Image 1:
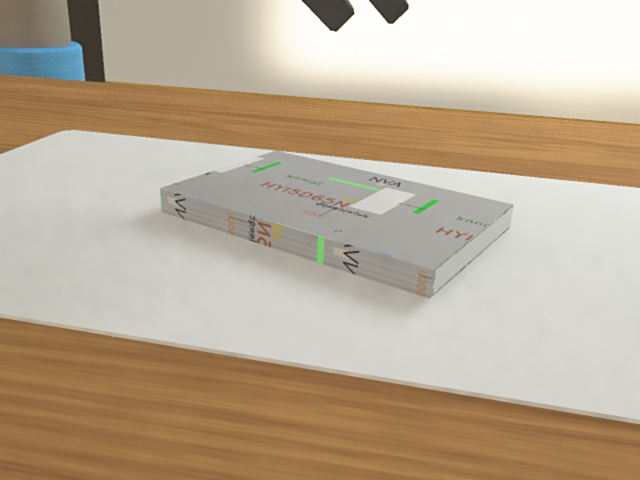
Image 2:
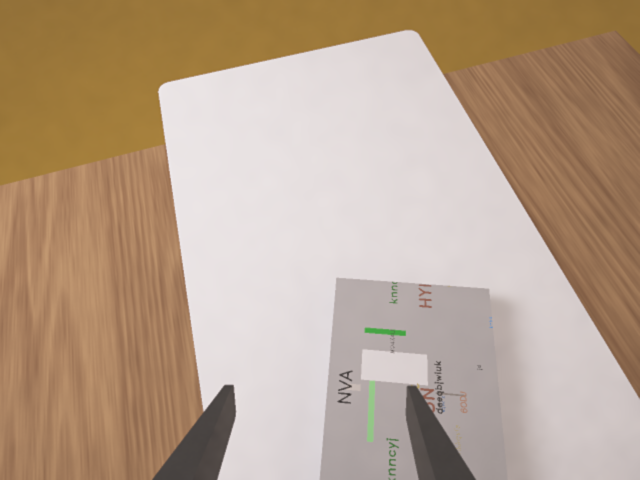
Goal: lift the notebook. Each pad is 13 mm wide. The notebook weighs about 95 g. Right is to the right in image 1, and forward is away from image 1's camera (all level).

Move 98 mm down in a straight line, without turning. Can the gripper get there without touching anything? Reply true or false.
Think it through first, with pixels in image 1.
Path of the gripper's tip: (374, 19) to (360, 223)
Height above the table: 81 mm to -17 mm
After 67 mm, a finger hits the notebook at (329, 184).
Answer: false
